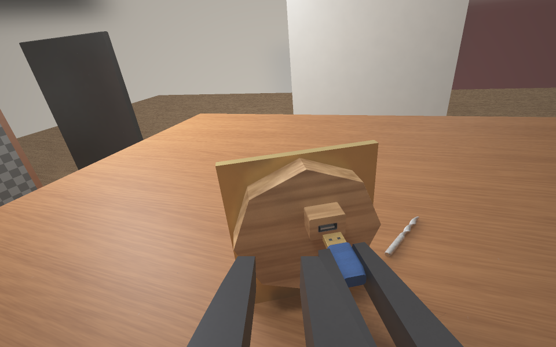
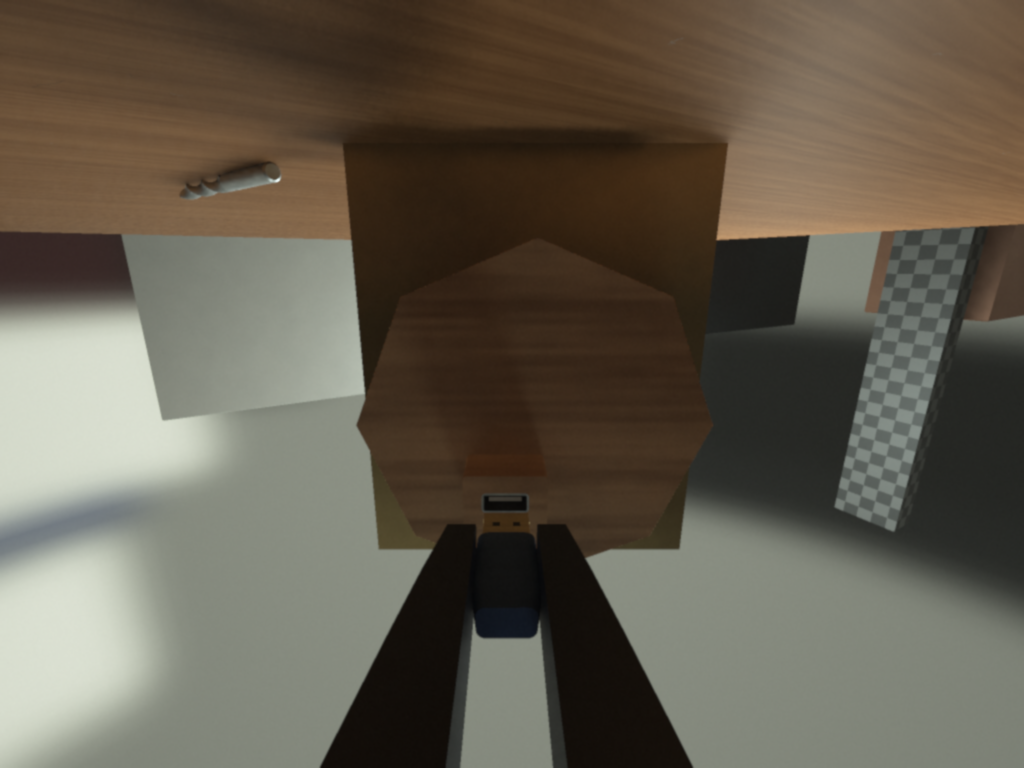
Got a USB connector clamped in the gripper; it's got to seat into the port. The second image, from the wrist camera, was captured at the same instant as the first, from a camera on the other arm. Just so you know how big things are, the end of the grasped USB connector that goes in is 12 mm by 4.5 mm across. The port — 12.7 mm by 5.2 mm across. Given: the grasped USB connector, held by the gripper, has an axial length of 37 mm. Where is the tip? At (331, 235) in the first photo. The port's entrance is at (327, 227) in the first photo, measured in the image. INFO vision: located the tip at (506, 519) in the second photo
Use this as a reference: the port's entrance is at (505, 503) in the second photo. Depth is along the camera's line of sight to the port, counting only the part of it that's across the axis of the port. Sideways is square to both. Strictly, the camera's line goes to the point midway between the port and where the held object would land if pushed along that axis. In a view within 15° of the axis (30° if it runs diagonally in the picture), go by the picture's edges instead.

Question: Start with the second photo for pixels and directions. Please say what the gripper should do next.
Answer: It's lined up and straight, so guide it straight in.
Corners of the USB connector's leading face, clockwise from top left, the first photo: (322, 234), (340, 231), (340, 237), (322, 240)
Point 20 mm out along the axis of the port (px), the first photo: (338, 248)
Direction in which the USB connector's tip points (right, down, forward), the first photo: [-0.15, -0.44, 0.89]
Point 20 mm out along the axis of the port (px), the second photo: (504, 544)
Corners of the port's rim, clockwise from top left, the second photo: (483, 495), (527, 495), (526, 511), (483, 511)
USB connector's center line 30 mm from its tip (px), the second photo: (506, 598)
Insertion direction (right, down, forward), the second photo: [0.00, -0.27, 0.96]
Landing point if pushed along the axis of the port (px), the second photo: (506, 503)
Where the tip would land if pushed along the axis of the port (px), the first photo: (327, 227)
